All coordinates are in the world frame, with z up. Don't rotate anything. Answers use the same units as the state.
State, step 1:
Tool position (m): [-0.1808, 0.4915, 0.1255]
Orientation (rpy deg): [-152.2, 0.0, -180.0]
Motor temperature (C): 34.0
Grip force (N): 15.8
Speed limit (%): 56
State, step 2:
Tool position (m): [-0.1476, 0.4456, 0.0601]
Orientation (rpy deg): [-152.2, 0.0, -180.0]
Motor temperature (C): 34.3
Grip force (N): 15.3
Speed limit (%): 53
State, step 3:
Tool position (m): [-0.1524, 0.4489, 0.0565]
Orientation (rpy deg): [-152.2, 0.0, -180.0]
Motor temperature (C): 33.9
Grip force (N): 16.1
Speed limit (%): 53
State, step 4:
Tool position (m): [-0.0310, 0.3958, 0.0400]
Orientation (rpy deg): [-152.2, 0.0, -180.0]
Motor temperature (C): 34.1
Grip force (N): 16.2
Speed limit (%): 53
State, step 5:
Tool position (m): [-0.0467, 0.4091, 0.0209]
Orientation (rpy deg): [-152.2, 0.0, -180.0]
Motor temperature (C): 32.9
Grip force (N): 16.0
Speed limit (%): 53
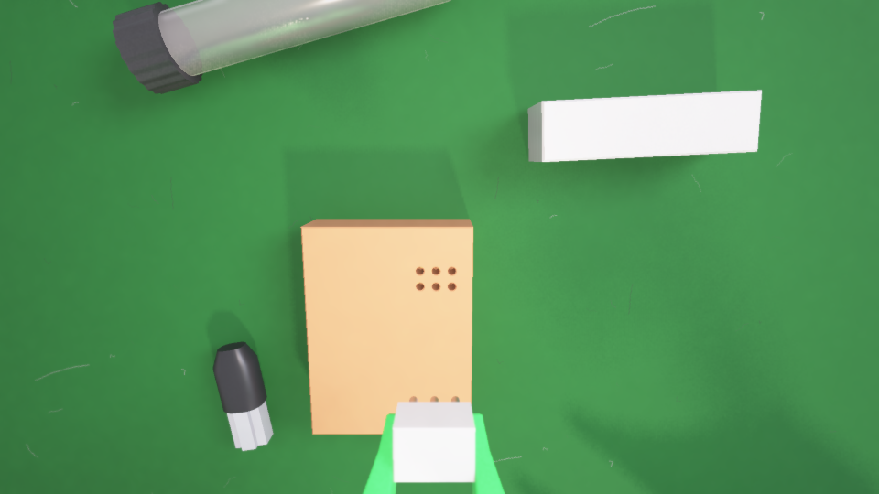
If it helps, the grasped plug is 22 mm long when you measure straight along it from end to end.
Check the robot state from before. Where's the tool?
[-0.0467, 0.4091, 0.0209]
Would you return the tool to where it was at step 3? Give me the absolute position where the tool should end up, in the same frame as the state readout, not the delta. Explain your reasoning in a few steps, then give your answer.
Now at [-0.0467, 0.4091, 0.0209]
Move by [-0.1057, 0.0398, 0.0356]
x: -0.0467 - 0.1057 = -0.1524
y: 0.4091 + 0.0398 = 0.4489
z: 0.0209 + 0.0356 = 0.0565
Final answer: [-0.1524, 0.4489, 0.0565]
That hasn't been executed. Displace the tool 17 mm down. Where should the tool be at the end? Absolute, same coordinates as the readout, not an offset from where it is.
[-0.0467, 0.4091, 0.0039]
